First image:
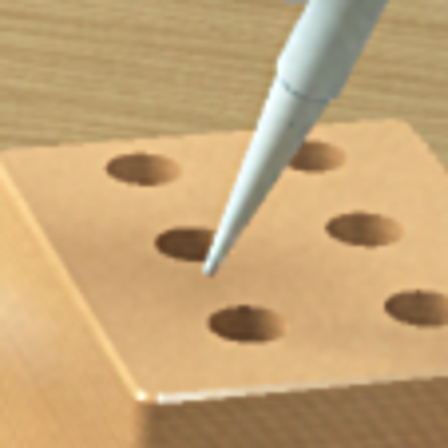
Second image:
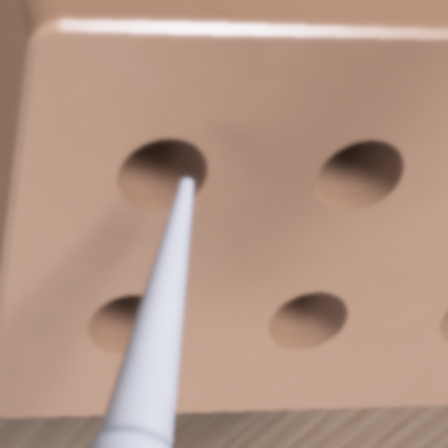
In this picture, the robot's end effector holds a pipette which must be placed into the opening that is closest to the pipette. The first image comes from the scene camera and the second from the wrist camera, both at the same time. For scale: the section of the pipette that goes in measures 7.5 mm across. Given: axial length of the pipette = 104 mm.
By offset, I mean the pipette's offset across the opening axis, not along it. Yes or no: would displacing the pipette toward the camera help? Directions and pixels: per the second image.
No
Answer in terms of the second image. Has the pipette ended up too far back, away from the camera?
No
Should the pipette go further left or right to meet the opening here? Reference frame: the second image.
left
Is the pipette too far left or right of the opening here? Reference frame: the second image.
right
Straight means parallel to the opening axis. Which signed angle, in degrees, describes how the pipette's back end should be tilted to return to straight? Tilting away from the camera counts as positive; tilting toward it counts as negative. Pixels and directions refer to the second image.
-6.9°
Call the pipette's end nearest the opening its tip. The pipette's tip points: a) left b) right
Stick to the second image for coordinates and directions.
b
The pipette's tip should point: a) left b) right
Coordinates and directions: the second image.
a
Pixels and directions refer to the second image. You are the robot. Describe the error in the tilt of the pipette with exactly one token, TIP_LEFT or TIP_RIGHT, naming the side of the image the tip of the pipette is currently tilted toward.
TIP_RIGHT
